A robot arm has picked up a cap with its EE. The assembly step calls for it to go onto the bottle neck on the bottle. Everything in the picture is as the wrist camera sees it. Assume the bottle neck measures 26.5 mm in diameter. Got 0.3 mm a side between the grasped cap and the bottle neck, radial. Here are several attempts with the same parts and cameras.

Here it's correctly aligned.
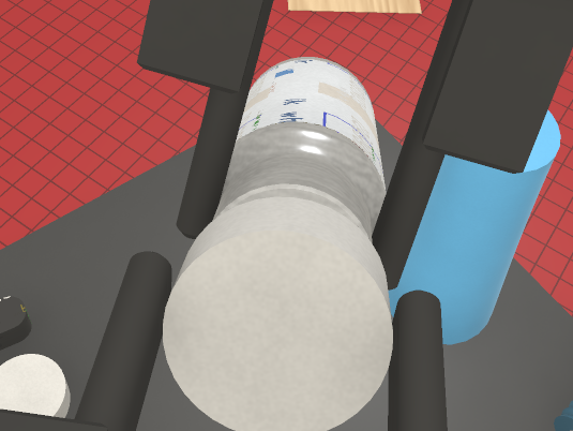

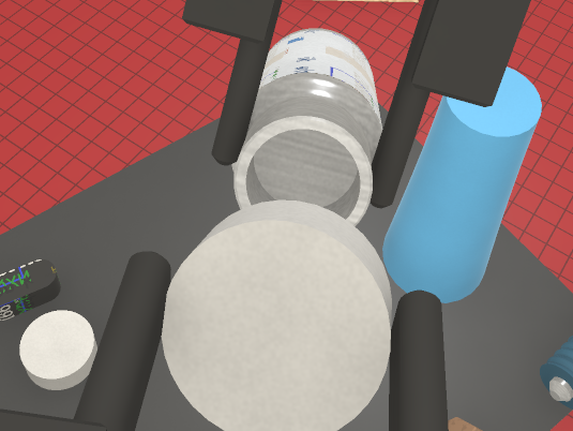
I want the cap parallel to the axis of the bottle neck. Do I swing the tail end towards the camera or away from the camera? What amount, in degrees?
away, 8°
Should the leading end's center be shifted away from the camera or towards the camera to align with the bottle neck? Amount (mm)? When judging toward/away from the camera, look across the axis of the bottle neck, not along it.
towards, 3.0 mm
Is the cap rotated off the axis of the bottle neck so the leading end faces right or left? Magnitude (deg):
right, 5°
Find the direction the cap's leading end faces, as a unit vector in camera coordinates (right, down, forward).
[0.11, -0.11, 0.99]

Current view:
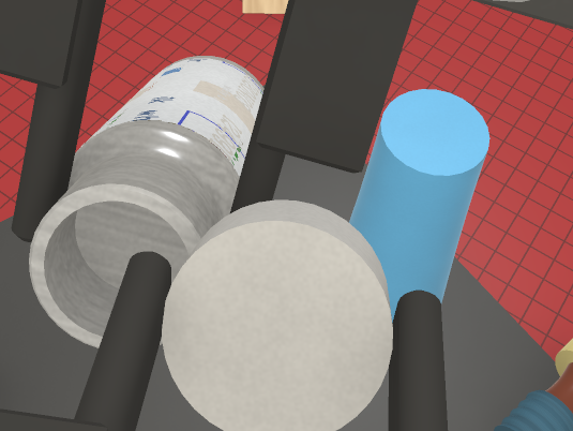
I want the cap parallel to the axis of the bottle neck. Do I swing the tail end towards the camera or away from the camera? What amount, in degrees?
away, 7°
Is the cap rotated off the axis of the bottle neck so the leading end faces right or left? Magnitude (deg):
right, 3°
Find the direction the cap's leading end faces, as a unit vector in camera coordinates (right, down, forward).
[0.06, -0.11, 0.99]

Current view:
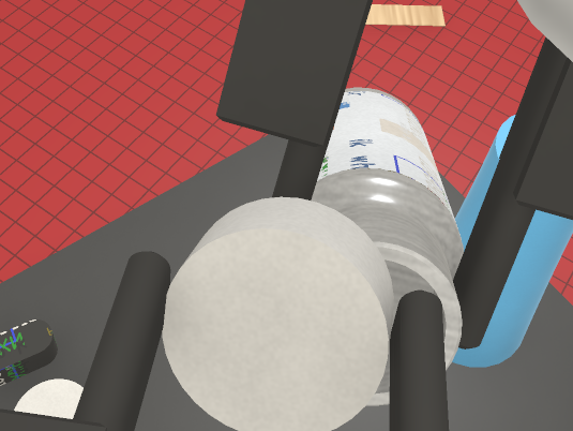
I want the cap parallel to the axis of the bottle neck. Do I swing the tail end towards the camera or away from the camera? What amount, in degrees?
away, 1°
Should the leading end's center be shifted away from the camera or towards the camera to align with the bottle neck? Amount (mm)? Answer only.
away, 5.6 mm
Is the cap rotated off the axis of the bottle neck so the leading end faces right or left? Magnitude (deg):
right, 7°
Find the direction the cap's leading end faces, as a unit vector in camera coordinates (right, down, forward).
[0.16, -0.23, 0.96]
